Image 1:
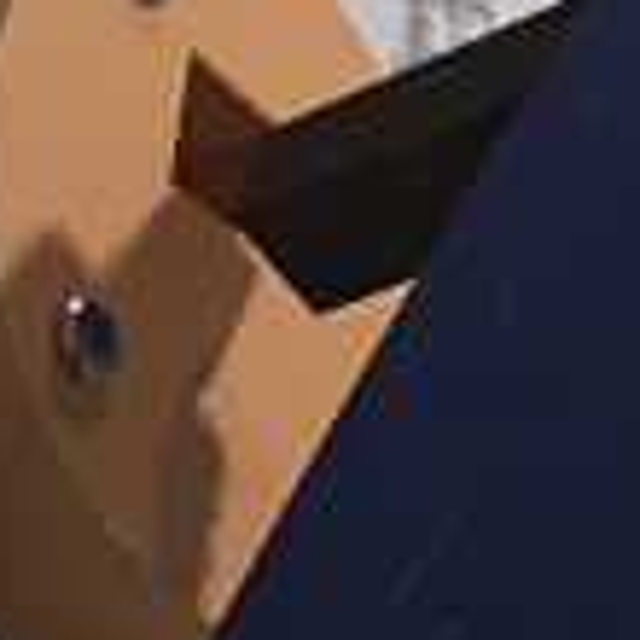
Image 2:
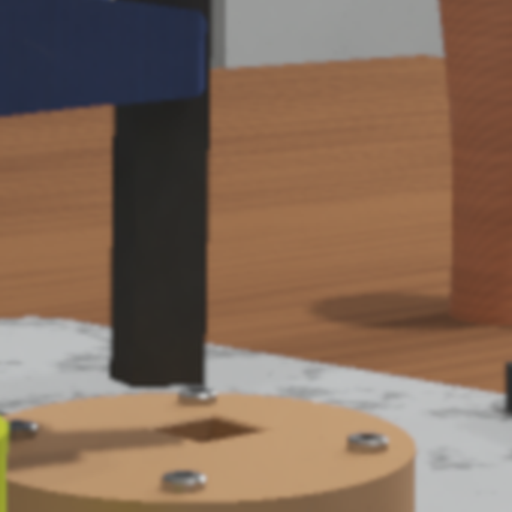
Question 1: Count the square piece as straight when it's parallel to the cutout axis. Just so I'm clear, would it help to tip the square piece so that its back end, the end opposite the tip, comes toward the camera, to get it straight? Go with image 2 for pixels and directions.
Yes

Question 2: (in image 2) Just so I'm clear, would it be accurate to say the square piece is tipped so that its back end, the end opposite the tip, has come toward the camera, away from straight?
No

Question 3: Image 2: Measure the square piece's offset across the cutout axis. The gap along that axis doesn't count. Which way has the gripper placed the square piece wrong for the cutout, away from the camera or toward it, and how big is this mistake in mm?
Toward the camera, 6 mm.

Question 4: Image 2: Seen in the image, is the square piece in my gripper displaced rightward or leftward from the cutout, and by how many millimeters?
Leftward, 8 mm
